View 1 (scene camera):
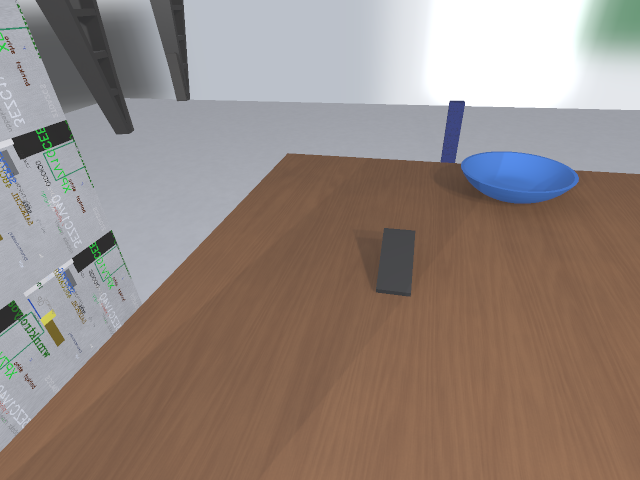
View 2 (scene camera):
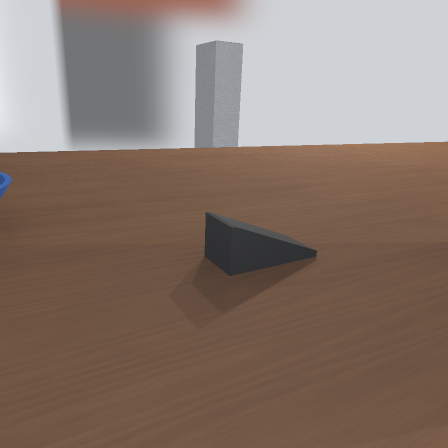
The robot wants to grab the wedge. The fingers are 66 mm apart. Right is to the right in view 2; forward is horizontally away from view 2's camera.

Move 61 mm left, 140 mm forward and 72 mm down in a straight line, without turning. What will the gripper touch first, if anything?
Nothing
